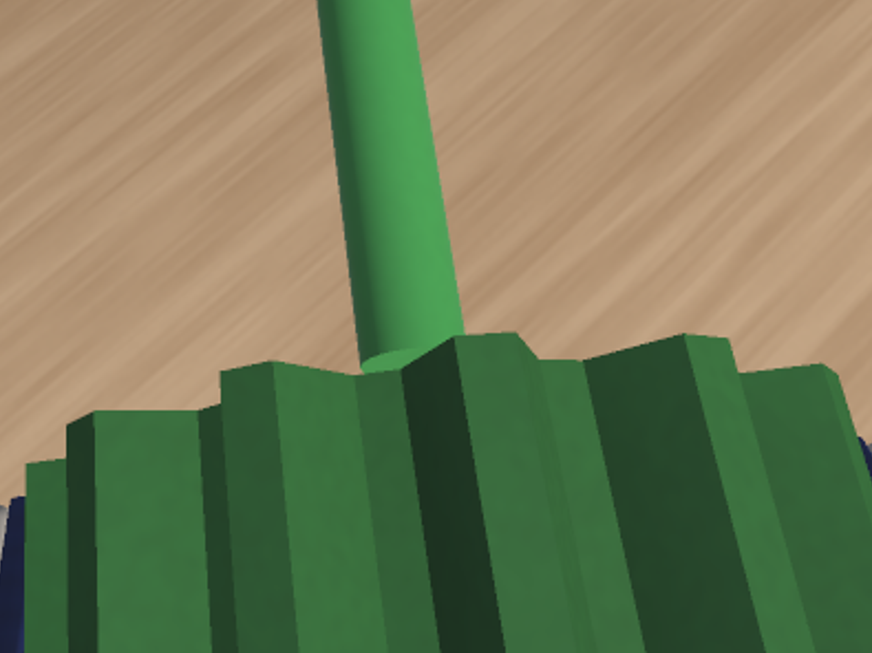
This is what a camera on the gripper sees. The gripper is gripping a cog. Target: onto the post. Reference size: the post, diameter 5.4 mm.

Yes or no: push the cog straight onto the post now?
Yes. It's lined up and straight, so slide it straight on.
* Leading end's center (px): [427, 453]
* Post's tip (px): [414, 363]
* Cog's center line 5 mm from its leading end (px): [444, 570]
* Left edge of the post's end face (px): [360, 368]
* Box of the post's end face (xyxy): [360, 347, 469, 378]
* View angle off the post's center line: 75°
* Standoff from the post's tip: 4.2 mm
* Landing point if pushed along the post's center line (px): [414, 363]
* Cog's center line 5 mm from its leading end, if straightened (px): [443, 570]
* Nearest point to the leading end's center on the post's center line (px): [427, 453]
